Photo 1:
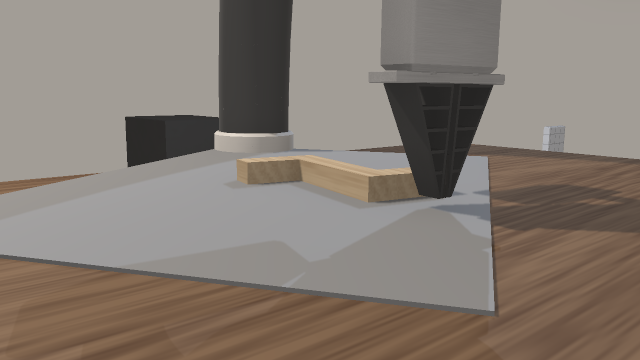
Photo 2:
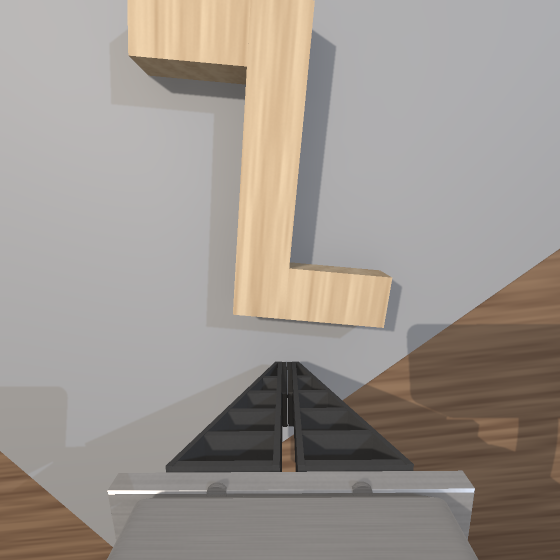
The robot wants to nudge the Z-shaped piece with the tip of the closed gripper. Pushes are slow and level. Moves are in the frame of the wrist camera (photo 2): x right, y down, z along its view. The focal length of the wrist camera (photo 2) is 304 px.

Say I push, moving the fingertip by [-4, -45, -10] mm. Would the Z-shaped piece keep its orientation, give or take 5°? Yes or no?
Yes
